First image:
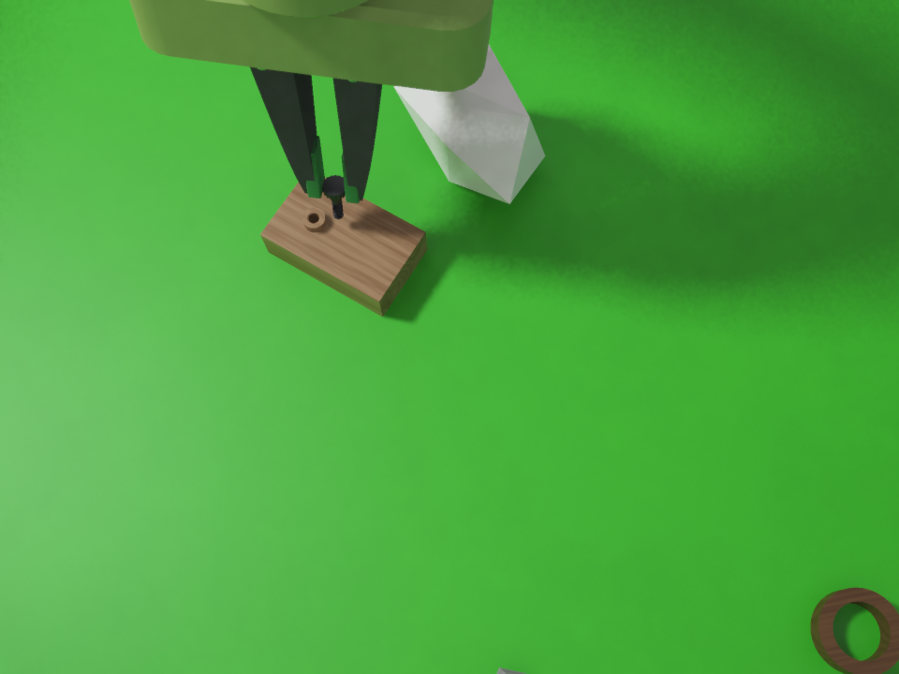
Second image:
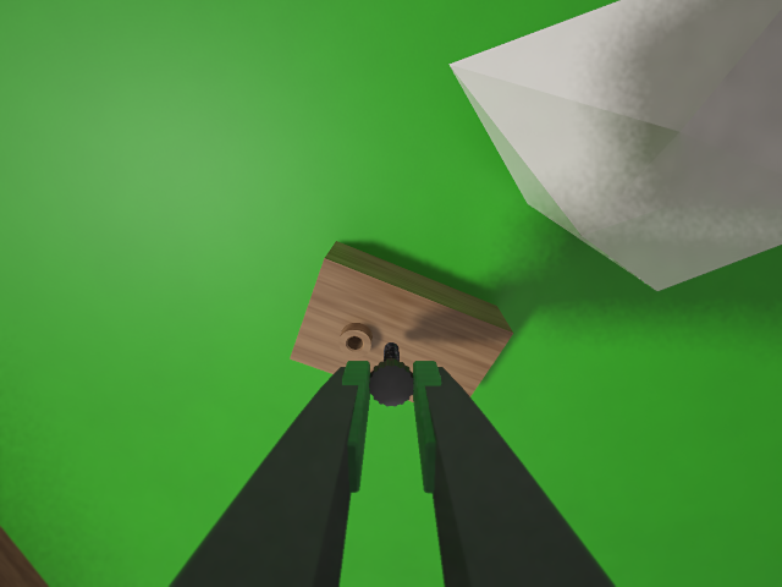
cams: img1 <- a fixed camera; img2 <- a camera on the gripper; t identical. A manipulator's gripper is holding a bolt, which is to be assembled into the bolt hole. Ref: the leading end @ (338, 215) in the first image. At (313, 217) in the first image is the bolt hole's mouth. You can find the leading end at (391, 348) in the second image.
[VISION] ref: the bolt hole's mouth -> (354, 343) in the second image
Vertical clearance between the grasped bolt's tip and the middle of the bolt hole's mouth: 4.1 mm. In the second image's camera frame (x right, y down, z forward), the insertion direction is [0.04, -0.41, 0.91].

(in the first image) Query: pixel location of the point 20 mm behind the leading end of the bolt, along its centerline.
(335, 190)

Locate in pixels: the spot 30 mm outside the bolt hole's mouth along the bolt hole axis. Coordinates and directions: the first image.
(303, 188)

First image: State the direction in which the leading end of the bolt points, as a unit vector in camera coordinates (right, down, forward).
[-0.03, 0.48, 0.88]

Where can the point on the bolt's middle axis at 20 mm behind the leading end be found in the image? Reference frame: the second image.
(391, 379)

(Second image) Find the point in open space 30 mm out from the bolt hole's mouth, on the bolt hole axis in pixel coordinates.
(340, 407)

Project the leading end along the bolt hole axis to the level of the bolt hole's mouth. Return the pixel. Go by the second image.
(391, 342)

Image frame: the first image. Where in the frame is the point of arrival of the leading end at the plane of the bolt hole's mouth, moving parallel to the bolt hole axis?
(339, 219)

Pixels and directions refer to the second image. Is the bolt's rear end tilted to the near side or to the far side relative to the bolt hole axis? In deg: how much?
near side, 9.9°

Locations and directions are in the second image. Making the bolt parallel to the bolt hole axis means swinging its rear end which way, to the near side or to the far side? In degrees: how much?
far side, 9.9°

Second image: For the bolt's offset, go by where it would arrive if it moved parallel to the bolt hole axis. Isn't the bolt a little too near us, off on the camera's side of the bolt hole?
Yes

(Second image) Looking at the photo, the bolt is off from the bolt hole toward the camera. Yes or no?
Yes

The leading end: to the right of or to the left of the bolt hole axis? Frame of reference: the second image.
right

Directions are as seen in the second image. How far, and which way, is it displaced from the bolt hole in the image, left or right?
12.3 mm right
